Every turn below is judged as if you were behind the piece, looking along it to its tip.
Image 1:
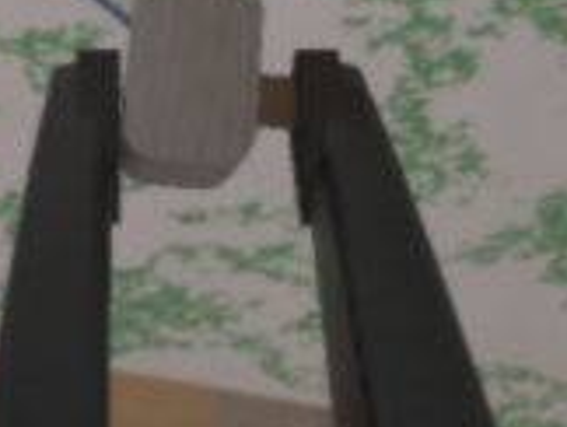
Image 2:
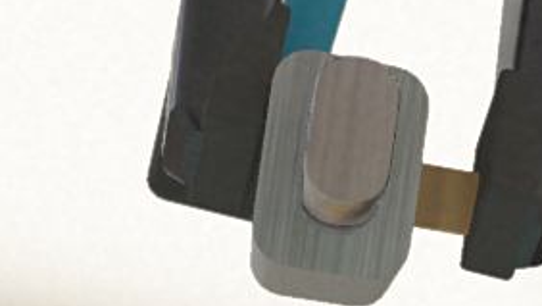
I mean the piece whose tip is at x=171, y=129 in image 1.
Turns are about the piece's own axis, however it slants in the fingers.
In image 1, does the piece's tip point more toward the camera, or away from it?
away
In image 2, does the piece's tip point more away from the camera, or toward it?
toward
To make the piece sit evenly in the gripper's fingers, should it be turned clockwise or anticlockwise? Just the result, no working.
anticlockwise
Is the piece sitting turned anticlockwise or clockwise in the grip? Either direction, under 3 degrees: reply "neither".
clockwise
